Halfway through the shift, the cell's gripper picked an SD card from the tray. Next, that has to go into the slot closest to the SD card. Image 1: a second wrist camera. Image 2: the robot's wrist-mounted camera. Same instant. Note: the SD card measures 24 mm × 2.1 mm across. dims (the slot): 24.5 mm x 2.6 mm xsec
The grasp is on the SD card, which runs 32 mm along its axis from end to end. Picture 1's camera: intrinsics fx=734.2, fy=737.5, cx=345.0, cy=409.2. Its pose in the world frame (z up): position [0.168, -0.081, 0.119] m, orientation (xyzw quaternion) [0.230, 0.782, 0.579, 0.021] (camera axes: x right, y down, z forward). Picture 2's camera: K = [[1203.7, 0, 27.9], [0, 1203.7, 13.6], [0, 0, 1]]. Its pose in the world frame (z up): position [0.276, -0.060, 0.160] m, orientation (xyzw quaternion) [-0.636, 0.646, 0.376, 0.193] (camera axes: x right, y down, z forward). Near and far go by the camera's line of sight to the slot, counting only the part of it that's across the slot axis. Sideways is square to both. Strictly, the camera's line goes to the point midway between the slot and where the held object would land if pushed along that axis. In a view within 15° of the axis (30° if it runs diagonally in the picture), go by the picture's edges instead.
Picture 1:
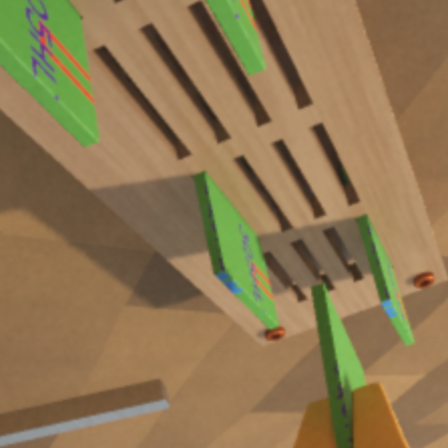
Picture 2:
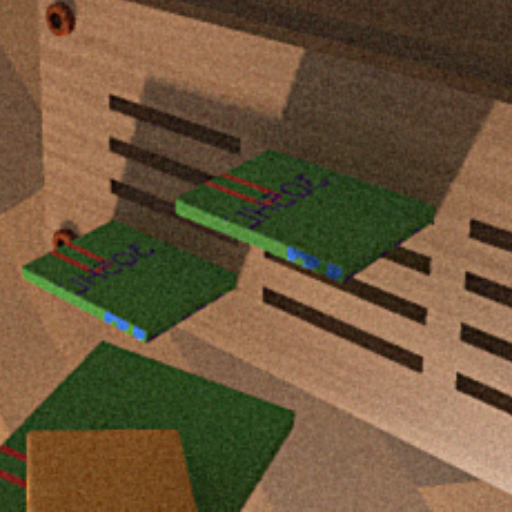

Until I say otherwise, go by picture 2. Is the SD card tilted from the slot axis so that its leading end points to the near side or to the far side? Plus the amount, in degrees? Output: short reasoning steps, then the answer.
If it were straight, the SD card would be seen about 51° from end-on
It's seen about 41° from end-on
Its back end leans 51 - 41 = 10° to the near side, so its leading end points to the far side
So: far side, 10 deg

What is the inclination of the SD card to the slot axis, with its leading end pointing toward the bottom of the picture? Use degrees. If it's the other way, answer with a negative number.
-11

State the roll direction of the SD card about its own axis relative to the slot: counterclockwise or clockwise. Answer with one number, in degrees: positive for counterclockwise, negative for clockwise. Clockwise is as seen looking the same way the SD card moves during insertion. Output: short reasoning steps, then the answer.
Across its leading end, its midline runs from (102, 346) to (295, 418)
Matched to the slot, that would run from (102, 351) to (295, 413)
So it's rolled about 3° clockwise
So: -3
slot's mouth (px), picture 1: (300, 182)
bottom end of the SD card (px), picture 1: (338, 331)
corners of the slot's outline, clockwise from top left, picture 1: (267, 144), (282, 138), (327, 214), (314, 219)
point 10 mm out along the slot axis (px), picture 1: (312, 229)
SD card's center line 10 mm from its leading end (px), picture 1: (347, 379)
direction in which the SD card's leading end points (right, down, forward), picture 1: [-0.15, -0.82, 0.56]
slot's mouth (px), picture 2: (340, 281)
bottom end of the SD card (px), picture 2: (194, 381)
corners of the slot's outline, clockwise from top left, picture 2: (264, 240), (427, 308), (426, 326), (263, 257)
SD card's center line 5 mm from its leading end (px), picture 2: (176, 404)
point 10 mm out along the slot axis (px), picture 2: (296, 311)
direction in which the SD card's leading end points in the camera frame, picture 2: [0.52, -0.27, 0.81]
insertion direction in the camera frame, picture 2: [0.73, -0.24, 0.64]
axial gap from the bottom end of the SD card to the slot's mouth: 29.9 mm
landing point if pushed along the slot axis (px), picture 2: (341, 281)
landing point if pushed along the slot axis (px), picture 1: (299, 182)
